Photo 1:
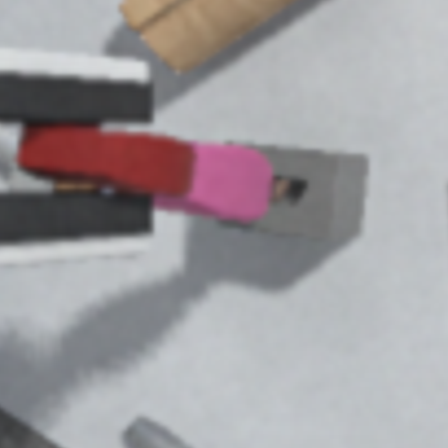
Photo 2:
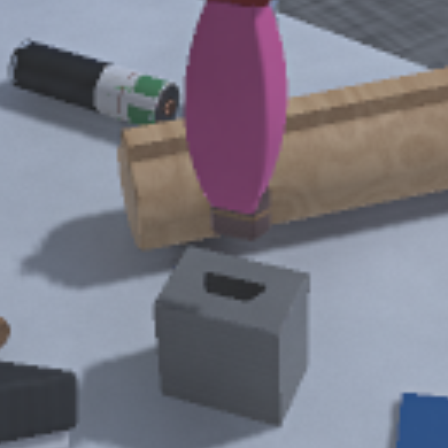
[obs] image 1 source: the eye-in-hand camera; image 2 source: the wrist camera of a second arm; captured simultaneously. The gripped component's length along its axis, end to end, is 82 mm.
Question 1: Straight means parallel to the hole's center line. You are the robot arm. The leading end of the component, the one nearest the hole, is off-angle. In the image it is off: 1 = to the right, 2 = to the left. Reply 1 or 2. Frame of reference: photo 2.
2
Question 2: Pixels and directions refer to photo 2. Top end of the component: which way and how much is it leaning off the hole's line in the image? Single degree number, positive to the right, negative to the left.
1.8°
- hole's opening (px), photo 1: (277, 190)
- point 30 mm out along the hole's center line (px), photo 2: (226, 174)
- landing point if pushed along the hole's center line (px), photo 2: (238, 289)
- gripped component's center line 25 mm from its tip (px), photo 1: (216, 182)
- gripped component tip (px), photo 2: (236, 230)
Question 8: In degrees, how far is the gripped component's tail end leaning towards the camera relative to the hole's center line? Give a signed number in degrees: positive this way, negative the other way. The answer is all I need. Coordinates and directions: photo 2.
-4.0
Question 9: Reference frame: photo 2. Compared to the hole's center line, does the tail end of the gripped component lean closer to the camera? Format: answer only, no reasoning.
no
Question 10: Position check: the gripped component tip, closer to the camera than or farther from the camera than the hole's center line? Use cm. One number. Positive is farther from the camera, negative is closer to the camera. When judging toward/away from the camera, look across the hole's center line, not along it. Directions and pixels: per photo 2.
-0.1
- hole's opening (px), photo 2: (231, 287)
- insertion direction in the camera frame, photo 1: [0.40, 0.02, 0.91]
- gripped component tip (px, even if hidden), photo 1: (260, 191)
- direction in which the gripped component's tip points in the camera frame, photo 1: [0.39, 0.10, 0.91]
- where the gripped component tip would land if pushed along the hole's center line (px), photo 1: (284, 190)
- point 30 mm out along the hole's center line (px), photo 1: (228, 191)
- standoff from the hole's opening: 1.6 cm
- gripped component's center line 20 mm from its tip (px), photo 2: (236, 146)
